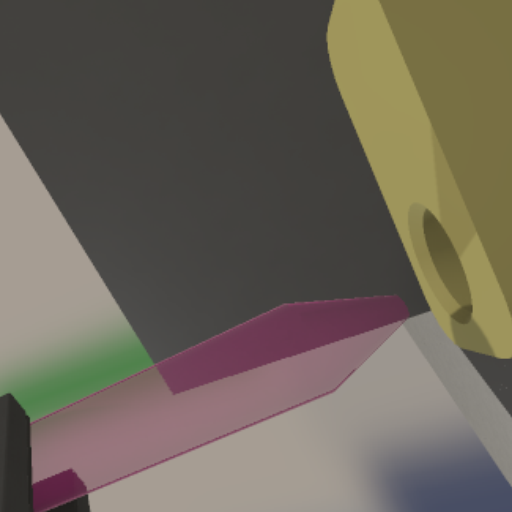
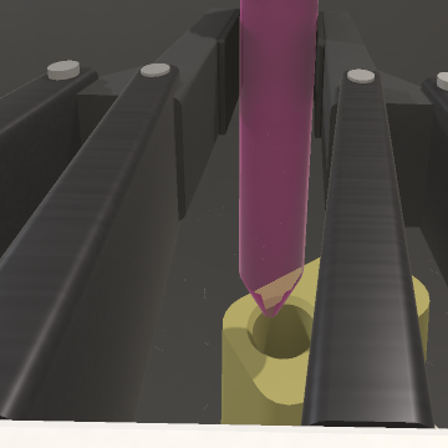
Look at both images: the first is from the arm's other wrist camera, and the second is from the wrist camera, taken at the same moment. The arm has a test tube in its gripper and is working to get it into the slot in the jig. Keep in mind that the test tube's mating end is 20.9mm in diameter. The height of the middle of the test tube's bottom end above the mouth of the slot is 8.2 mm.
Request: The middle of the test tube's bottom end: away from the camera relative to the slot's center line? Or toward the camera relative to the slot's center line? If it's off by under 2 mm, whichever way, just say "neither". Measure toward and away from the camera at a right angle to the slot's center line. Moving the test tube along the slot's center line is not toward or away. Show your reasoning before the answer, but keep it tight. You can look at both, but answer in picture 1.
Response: Picture 1: tip at [401, 306], slot at [437, 263]
Picture 2: tip at [270, 310], slot at [284, 324]
Let g be the gap along the axis, d the offset away from picture 1's camera, and s the offset downward in picture 1
s ≈ 5.7 mm
In picture 1 it looks 8.1 mm out along the axis: 0.97 g + 0.23 d = 8.1
In picture 2 it looks -4.8 mm across the axis (right is positive): -0.64 d - 0.77 s = -4.8
Solving: g = 8.2 mm, d = 0.6 mm
Answer: neither
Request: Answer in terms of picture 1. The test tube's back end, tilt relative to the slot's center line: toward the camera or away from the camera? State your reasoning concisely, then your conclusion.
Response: If it were straight, the test tube would be seen about 80° from end-on
It's seen about 72° from end-on
Its back end leans 80 - 72 = 8° toward the camera, so its tip points away from the camera
Answer: toward
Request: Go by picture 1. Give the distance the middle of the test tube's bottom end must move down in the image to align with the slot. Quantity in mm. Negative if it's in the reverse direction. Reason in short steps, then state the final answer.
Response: Tip at [401, 306], slot at [437, 263]
Gap along the axis ≈ 8.2 mm
Pushed straight in, it lands at [448, 290]
Its miss has a component of 29.3 px down in the image
Scale that way ≈ 5.16 px/mm
Offset = 29.3 / 5.16 = 5.7 mm
Answer: -5.7
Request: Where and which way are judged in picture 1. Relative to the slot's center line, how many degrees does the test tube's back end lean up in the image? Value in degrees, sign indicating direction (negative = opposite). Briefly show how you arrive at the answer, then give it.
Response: Tip at [401, 306]
50 mm back along its center line: [169, 408]
If it were straight, that would be at [164, 385]
The difference has a component of 22.0 px down in the image
At about 4.32 px/mm, that's 22.0 / 4.32 = 5.1 mm
Its back end leans asin(5.1 / 50) = 6° that way, so its tip points up in the image
Answer: -6
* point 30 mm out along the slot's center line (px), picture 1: [277, 320]
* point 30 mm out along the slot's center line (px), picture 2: [286, 242]
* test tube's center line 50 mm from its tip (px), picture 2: [274, 183]
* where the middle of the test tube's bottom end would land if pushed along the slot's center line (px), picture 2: [269, 332]
